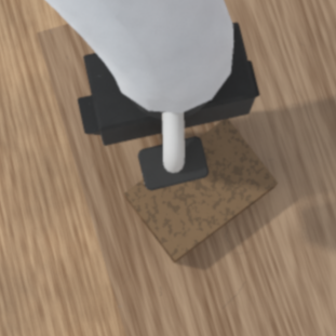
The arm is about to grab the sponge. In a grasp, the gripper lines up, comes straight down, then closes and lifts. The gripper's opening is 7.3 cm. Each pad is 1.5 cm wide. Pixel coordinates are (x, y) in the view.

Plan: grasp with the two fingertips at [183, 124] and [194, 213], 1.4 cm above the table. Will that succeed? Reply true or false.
false
